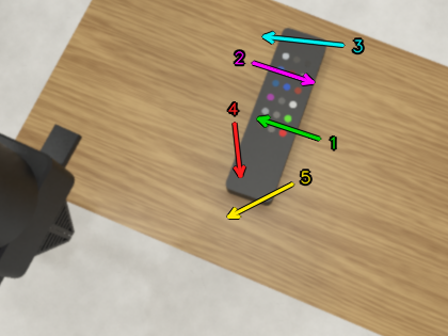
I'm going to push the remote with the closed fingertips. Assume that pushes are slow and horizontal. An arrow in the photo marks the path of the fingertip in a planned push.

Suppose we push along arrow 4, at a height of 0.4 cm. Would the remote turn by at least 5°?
Yes

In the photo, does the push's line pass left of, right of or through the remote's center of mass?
Left of it

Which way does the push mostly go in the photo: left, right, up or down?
down
